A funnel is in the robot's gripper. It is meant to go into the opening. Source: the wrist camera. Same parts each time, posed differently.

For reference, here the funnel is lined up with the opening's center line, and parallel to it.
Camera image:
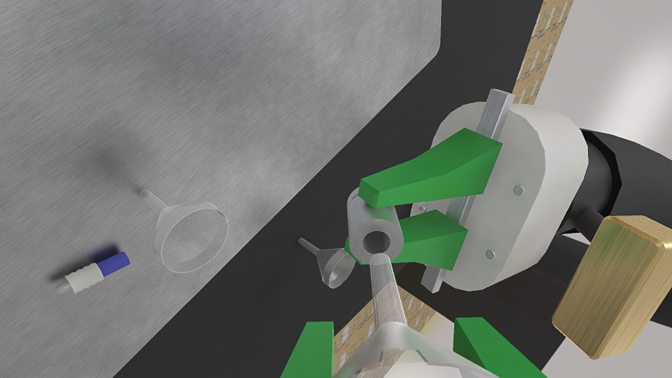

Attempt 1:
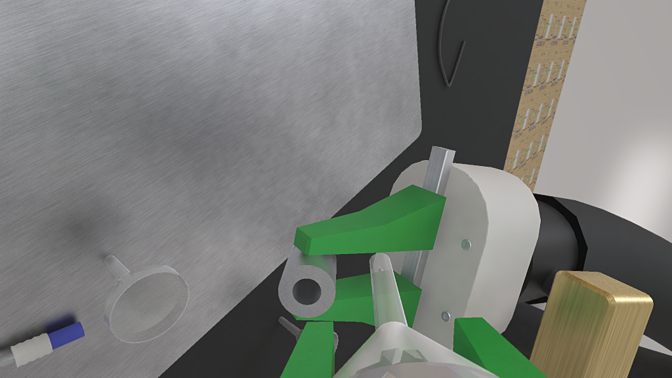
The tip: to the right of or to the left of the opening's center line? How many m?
Right, 0.0247 m

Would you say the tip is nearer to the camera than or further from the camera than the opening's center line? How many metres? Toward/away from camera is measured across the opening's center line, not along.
Nearer, 0.0112 m
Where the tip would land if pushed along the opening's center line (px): (379, 260)
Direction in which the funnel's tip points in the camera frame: [0.00, -0.43, 0.90]

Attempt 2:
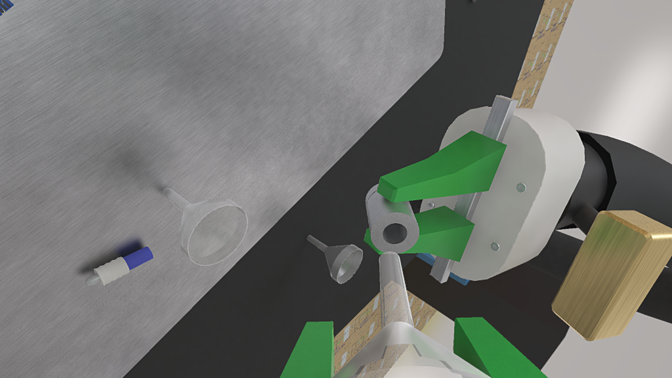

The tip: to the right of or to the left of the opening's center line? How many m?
Left, 0.0042 m

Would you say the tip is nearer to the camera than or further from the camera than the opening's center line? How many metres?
Nearer, 0.0080 m
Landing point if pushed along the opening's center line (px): (380, 219)
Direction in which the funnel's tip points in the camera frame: [0.05, -0.45, 0.89]

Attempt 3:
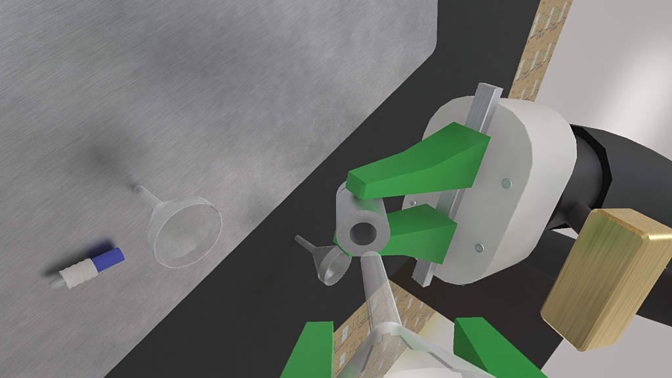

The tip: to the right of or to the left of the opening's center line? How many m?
Right, 0.0015 m

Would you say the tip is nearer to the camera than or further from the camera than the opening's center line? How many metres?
Further, 0.0016 m
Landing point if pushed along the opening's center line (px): (367, 237)
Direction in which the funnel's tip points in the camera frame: [-0.05, -0.45, 0.89]
